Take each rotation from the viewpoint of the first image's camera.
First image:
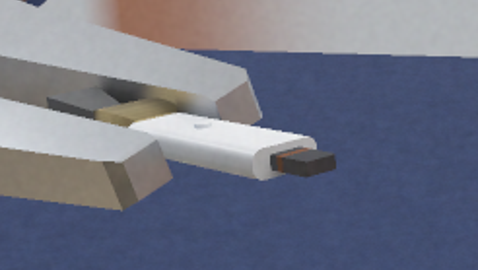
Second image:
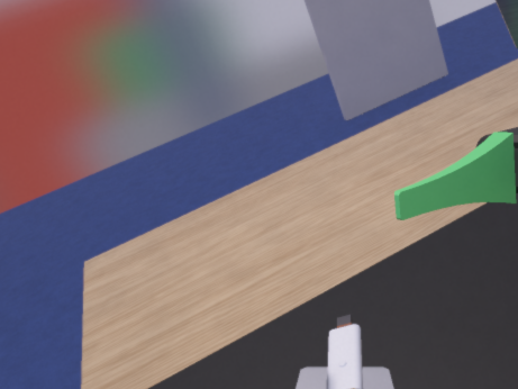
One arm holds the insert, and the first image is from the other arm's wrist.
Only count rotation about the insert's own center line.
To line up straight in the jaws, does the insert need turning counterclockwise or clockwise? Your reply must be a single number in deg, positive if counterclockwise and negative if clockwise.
18
